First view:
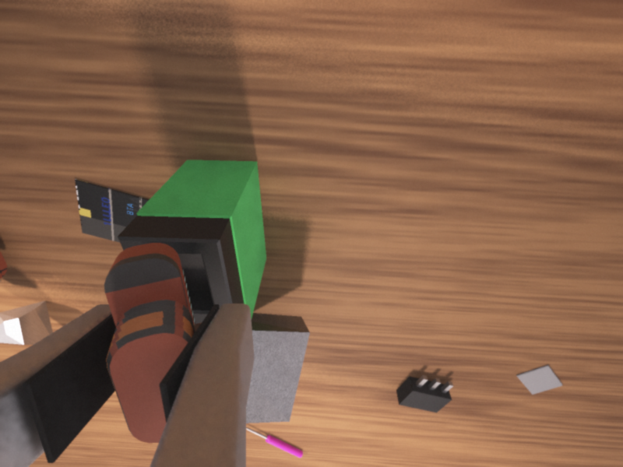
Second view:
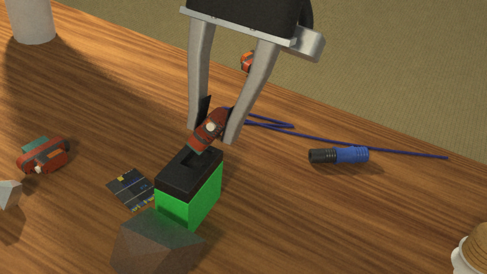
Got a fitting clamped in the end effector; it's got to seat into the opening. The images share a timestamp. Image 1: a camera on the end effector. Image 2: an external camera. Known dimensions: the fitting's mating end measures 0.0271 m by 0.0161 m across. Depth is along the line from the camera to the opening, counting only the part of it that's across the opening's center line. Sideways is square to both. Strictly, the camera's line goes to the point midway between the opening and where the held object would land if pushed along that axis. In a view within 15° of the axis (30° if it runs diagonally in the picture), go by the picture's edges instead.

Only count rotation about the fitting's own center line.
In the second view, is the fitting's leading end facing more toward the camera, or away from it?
away
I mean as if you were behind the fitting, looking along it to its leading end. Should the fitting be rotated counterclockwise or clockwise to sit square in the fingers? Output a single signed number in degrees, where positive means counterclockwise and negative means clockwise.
-3
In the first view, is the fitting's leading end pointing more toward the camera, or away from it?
away
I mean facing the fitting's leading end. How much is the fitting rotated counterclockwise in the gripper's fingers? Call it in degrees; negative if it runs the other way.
-3
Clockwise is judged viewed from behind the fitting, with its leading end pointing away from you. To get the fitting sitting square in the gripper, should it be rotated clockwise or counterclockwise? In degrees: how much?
clockwise, 3 degrees
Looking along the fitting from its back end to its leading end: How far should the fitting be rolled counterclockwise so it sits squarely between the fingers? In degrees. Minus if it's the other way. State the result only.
-3
